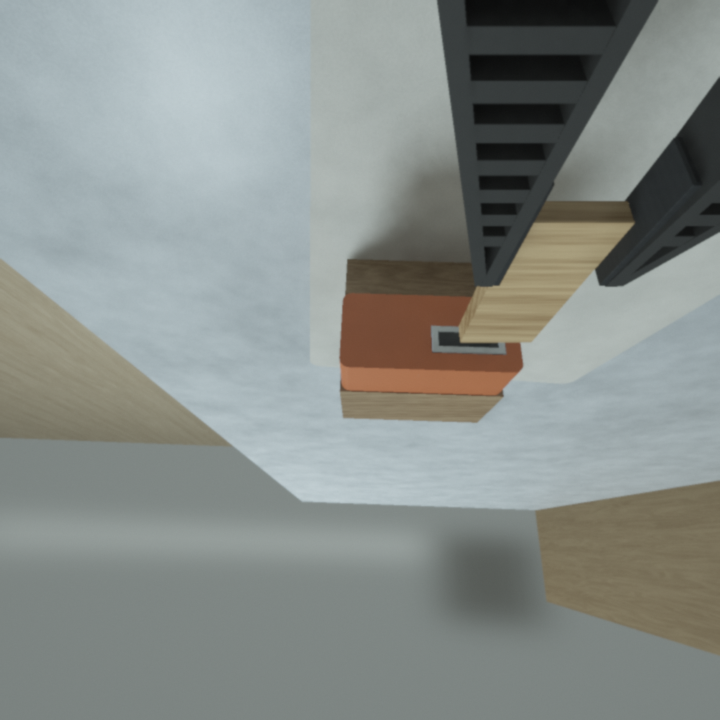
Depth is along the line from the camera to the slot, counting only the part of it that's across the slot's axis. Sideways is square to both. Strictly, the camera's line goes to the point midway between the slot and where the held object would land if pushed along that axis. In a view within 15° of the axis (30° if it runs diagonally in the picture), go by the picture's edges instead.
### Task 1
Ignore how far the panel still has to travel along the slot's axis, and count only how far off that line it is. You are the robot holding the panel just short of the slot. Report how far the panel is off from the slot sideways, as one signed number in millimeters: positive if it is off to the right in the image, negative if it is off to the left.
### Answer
+7 mm
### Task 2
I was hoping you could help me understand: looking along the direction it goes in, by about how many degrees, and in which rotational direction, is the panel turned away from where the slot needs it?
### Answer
2° counterclockwise
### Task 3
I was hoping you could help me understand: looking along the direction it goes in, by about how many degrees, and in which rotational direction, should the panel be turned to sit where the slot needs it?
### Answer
2° clockwise
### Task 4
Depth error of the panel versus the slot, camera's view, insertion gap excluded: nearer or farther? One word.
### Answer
nearer
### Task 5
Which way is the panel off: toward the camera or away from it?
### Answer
Toward the camera, 9 mm.
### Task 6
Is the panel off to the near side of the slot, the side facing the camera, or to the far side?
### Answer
near
